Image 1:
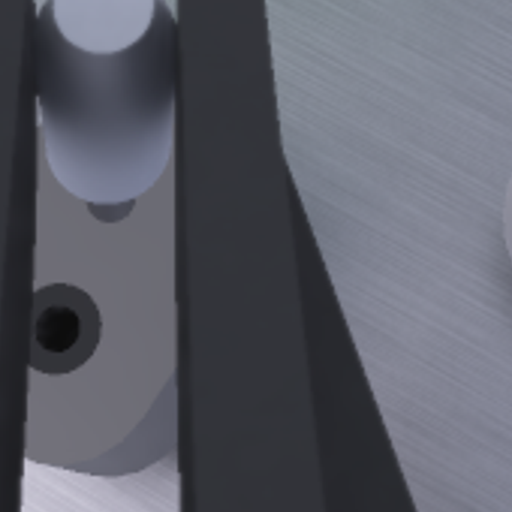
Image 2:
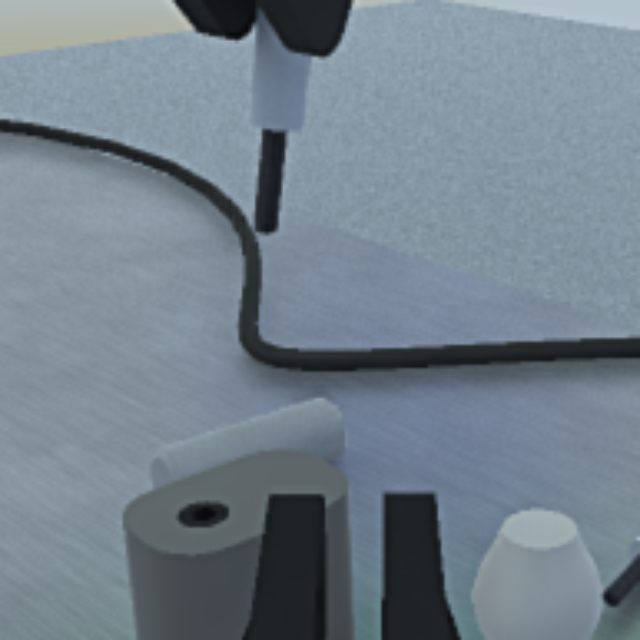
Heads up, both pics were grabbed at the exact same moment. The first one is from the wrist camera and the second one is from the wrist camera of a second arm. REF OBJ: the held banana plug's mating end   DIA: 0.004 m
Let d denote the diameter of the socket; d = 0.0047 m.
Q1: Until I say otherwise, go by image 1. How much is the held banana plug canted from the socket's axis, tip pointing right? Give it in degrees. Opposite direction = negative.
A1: -8

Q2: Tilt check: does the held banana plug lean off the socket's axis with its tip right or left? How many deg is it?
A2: Left, 8°

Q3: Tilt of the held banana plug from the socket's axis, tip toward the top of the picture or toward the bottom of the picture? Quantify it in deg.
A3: Down, 4°

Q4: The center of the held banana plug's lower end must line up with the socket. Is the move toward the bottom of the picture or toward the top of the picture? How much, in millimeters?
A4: Down, 4.8 mm

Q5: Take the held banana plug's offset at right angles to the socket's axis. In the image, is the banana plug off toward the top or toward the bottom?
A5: Top
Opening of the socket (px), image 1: [57, 328]
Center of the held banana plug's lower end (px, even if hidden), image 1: [110, 199]
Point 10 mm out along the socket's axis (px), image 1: [40, 318]
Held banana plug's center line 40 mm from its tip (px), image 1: [105, 52]
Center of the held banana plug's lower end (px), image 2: [264, 231]
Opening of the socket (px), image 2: [203, 514]
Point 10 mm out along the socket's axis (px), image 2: [198, 464]
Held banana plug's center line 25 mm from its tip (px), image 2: [280, 80]
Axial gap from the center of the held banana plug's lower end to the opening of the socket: 52.4 mm
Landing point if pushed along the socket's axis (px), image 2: [282, 510]
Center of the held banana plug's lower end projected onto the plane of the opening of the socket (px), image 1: [185, 280]
